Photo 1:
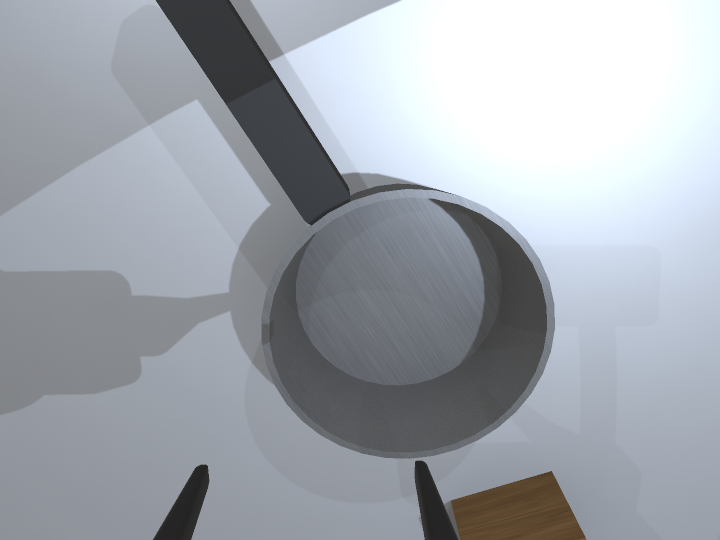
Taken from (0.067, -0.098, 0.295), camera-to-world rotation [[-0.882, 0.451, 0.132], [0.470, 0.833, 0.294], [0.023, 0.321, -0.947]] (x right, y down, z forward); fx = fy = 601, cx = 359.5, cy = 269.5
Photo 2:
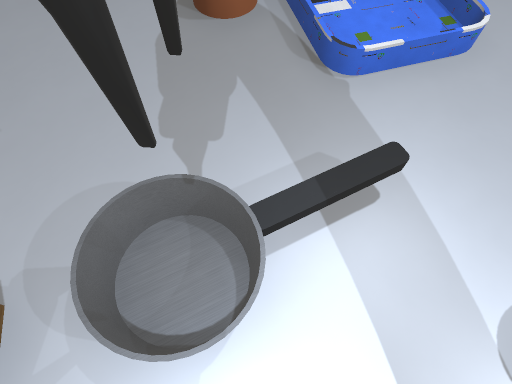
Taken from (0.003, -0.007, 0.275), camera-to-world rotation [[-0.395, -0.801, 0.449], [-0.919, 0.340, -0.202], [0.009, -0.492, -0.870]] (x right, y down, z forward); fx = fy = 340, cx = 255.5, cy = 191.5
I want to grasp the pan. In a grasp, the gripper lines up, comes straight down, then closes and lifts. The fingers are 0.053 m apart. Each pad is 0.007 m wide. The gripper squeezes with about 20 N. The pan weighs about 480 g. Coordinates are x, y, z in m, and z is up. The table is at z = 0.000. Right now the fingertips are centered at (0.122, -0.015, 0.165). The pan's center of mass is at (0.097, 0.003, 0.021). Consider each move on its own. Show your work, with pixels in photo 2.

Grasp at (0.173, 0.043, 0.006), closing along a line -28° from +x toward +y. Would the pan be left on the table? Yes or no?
Open fingertips: (117, 236) and (133, 182)
Their height above the table: 0.006 m
Way in: a finger hits the pan at (98, 211).
Answer: Yes

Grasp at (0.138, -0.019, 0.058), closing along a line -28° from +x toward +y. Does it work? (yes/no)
Open fingertips: (190, 217) and (201, 156)
Their height above the table: 0.058 m
Way in: clear.
Between the pads: nothing. They close 0.004 m short of it.
Answer: no

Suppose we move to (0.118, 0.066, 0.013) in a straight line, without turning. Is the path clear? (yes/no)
Path of the gripper's tip: (163, 95) to (108, 272)
Height above the table: 0.165 m to 0.013 m
After 0.150 m, a finger hits the pan at (118, 221).
Answer: no
